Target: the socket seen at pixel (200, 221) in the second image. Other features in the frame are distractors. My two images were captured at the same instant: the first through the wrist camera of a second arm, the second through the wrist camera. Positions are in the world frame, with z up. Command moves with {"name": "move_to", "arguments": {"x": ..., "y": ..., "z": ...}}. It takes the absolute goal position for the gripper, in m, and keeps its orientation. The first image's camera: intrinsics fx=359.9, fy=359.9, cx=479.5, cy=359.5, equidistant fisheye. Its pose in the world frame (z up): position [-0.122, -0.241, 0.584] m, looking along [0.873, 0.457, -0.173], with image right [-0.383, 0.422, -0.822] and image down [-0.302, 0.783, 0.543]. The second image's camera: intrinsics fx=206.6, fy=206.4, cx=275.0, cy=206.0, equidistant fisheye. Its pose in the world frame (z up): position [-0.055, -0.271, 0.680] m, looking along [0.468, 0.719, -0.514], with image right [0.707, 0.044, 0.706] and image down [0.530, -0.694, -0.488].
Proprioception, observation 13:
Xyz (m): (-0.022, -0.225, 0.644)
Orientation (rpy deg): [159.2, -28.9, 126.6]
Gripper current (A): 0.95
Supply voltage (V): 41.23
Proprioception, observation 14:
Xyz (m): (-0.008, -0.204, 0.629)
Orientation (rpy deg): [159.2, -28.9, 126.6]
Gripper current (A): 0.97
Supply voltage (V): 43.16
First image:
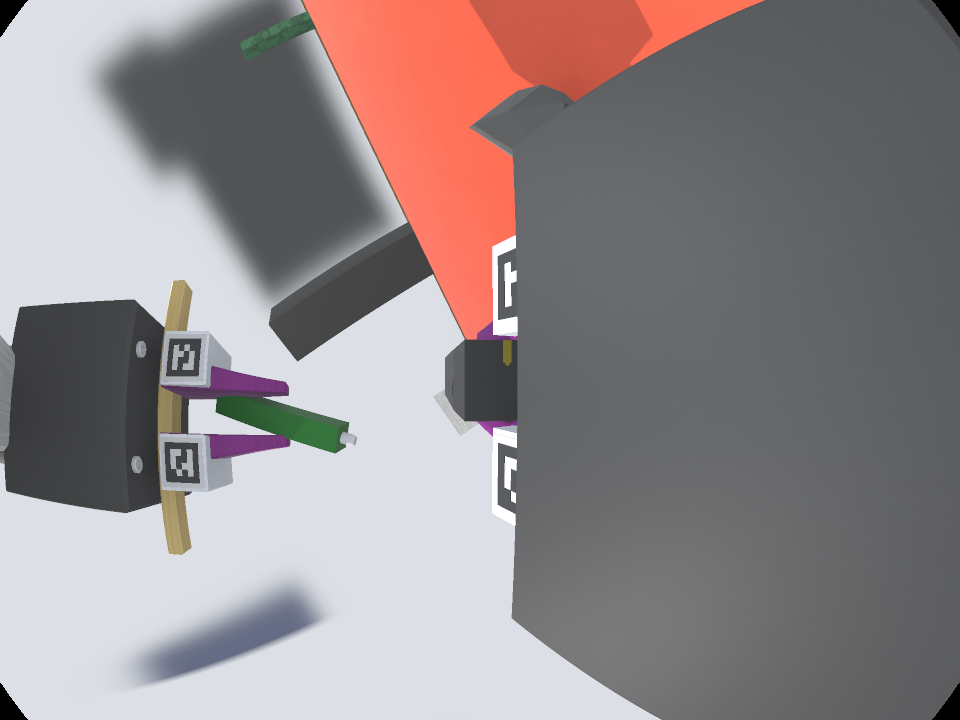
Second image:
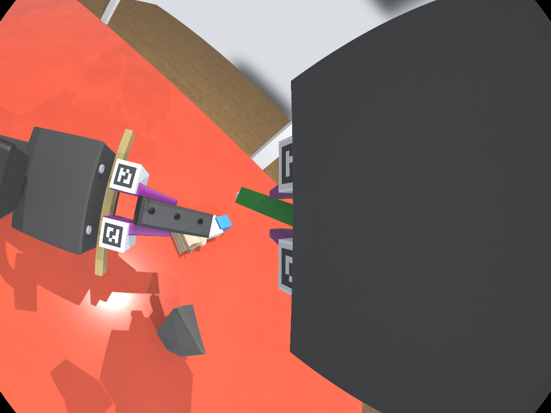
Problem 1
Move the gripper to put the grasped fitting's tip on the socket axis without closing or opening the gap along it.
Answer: {"name": "move_to", "arguments": {"x": -0.004, "y": -0.220, "z": 0.619}}
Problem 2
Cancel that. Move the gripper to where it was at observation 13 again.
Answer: {"name": "move_to", "arguments": {"x": -0.022, "y": -0.225, "z": 0.644}}
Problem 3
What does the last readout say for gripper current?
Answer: 0.97 A
